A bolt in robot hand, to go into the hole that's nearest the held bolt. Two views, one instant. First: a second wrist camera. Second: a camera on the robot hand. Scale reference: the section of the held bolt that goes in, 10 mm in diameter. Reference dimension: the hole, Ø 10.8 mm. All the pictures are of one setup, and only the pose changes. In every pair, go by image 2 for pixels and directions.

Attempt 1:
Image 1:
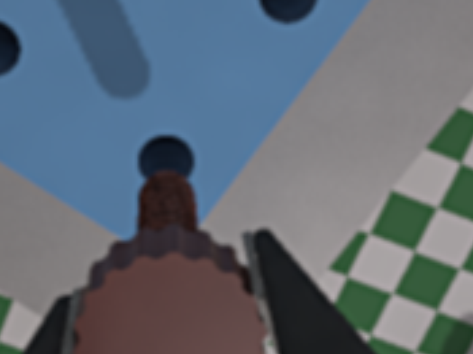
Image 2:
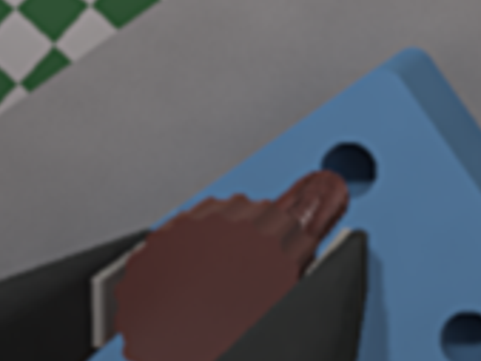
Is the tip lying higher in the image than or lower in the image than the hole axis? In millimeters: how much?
0.0 mm
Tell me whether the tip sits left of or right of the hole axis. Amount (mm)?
0.0 mm
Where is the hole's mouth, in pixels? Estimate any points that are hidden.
(348, 170)
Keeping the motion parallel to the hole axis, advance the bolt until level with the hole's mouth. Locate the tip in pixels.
(348, 170)
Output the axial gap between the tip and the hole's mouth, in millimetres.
18.2 mm

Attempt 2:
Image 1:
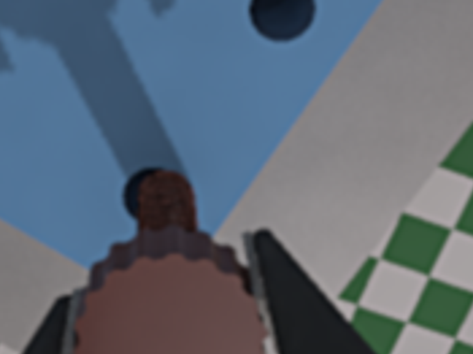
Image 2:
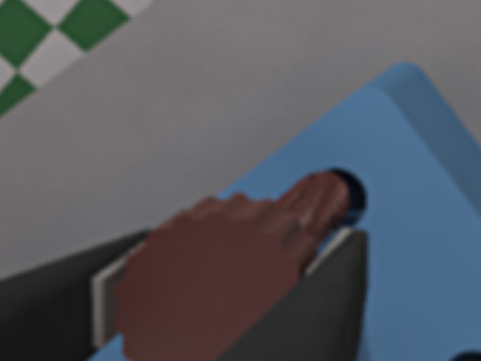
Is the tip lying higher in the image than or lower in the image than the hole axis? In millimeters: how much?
higher, 0.4 mm
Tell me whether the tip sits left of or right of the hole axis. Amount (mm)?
left, 2.2 mm
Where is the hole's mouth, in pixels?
(335, 199)
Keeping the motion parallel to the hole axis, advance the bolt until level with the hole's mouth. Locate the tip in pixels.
(322, 197)
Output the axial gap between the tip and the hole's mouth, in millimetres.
0.8 mm

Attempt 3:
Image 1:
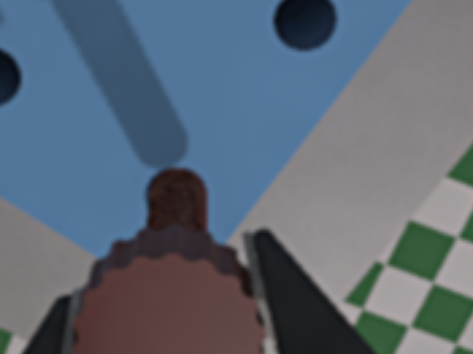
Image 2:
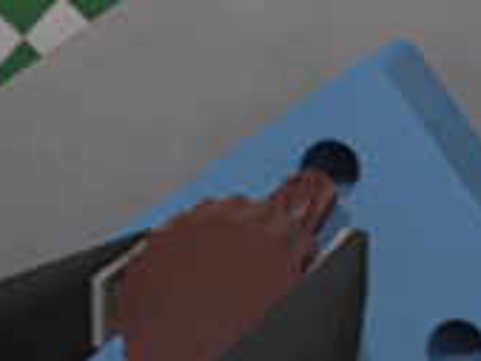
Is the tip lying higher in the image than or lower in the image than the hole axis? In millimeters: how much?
lower, 2.9 mm
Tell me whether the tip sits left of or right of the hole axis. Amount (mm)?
left, 1.7 mm
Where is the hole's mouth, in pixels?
(329, 170)
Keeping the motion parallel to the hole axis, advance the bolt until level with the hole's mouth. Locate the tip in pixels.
(320, 186)
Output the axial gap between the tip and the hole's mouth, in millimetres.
7.0 mm

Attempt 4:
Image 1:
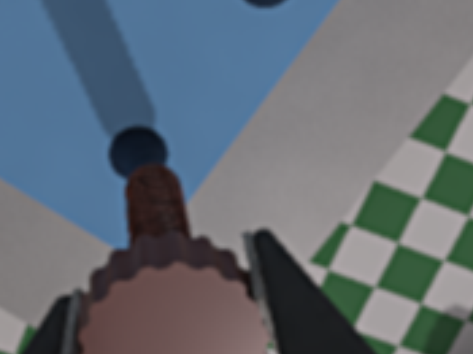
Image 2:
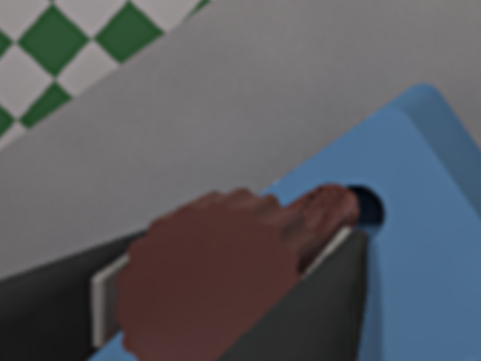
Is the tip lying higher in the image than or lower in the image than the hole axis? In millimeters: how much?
higher, 3.3 mm
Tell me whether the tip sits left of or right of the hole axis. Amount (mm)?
left, 1.5 mm
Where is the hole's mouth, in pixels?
(355, 214)
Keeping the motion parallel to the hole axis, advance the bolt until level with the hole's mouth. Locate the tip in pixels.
(347, 195)
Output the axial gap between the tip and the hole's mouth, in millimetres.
10.2 mm
